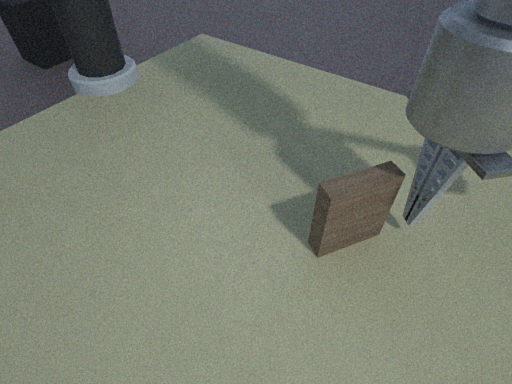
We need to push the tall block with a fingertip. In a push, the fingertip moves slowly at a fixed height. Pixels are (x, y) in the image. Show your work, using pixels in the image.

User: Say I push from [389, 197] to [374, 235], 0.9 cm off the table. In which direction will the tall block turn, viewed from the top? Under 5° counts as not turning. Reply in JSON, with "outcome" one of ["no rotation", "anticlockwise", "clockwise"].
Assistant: Center of mass: [352, 211]
Looking along the push, its line passes 2.1 cm left of the center of mass.
Pushing on the left turns it clockwise.
Answer: {"outcome": "clockwise"}
